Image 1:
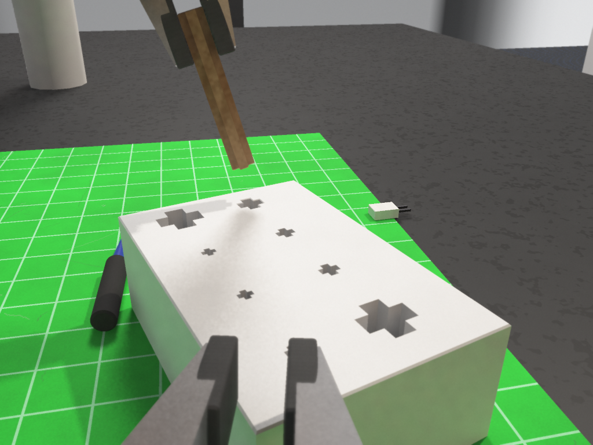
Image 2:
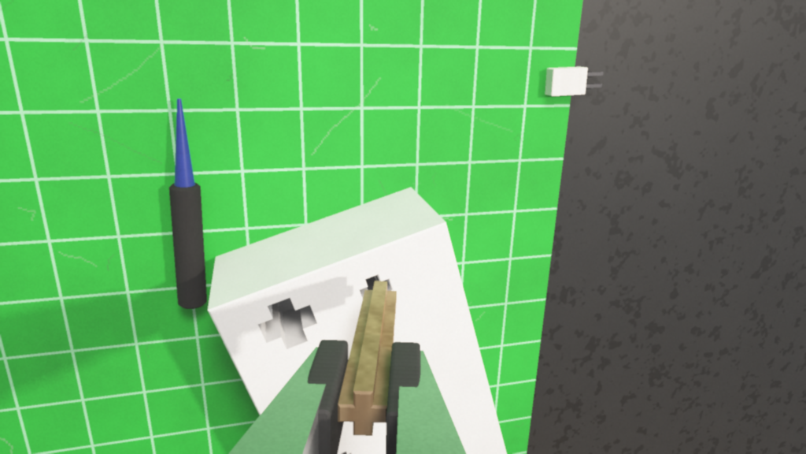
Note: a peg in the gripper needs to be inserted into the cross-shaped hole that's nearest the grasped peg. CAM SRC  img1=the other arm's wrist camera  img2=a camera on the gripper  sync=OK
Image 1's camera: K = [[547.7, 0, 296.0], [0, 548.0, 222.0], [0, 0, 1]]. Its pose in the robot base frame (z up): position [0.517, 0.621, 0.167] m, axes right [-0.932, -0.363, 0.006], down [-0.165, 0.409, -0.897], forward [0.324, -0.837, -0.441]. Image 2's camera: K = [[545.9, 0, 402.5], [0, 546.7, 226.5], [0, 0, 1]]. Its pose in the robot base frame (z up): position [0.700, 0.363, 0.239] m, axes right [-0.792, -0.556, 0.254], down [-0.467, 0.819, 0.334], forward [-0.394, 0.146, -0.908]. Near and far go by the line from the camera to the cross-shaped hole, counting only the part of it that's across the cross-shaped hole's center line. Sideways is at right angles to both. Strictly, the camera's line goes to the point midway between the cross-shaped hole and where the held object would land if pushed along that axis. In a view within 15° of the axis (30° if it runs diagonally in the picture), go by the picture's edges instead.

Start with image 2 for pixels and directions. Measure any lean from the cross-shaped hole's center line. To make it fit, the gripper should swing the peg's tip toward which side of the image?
Left

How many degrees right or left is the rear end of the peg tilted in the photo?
12° left.

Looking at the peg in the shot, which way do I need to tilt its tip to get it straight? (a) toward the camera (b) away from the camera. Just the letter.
a

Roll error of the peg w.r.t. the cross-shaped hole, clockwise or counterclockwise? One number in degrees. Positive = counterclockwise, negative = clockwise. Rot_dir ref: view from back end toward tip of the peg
-18

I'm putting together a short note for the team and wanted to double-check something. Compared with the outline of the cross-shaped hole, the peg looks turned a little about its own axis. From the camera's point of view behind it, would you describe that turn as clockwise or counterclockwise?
Clockwise

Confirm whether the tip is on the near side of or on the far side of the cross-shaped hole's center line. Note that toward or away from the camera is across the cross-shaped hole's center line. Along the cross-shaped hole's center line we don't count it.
near side

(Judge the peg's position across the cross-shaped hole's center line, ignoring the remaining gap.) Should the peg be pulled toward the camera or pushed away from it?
pushed
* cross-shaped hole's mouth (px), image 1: (250, 203)
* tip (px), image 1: (243, 165)
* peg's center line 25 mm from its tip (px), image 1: (225, 112)
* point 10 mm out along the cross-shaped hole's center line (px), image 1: (249, 182)
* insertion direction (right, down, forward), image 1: [-0.01, 0.90, 0.44]
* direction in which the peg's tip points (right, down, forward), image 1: [0.28, 0.88, 0.39]
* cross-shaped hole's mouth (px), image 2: (376, 290)
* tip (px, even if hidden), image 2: (380, 295)
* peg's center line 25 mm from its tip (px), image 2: (376, 327)
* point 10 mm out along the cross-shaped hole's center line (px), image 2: (382, 303)
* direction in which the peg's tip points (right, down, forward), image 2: [0.02, -0.24, 0.97]
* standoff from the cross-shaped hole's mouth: 16.0 mm
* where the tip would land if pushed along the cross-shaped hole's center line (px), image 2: (371, 275)
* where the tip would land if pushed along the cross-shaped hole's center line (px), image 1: (244, 198)
